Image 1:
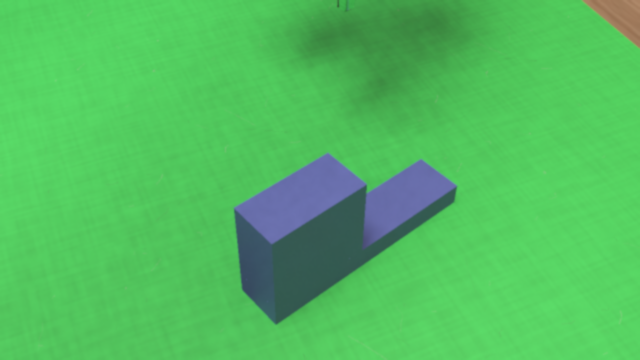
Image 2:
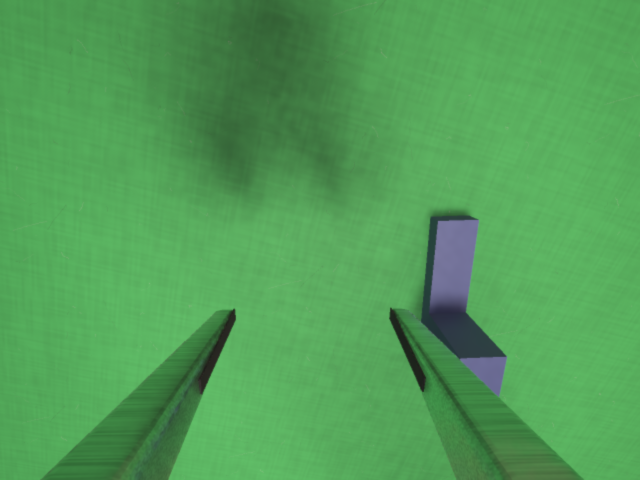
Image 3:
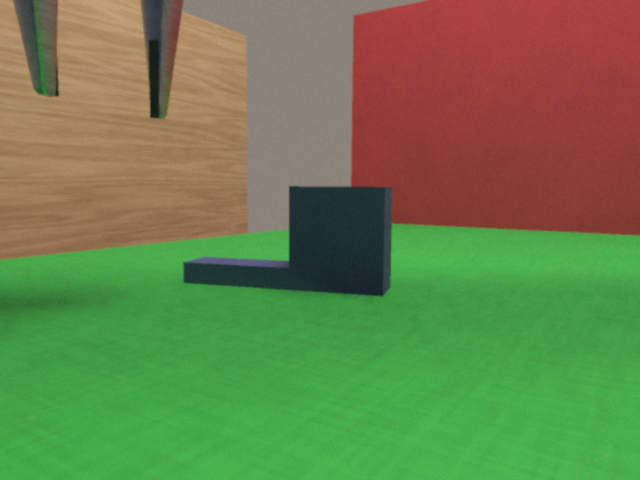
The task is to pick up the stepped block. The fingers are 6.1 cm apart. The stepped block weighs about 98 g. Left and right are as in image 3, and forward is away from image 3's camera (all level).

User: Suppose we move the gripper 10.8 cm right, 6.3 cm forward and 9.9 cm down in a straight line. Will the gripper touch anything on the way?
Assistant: Yes.
